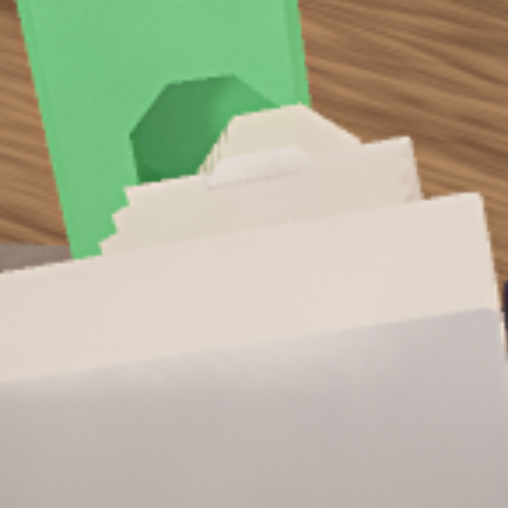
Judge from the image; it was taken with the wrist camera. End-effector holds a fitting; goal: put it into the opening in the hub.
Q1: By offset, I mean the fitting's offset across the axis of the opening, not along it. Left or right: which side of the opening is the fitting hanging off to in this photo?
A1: right
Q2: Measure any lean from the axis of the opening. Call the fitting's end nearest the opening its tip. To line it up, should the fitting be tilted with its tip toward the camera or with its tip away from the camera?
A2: Tilt it 2° with its tip away from the camera.
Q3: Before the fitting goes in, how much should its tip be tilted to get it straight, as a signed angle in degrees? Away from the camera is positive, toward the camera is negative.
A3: +2°
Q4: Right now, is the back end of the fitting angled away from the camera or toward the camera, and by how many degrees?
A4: Away from the camera, 2 degrees
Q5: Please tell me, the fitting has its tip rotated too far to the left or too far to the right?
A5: Too far to the right.
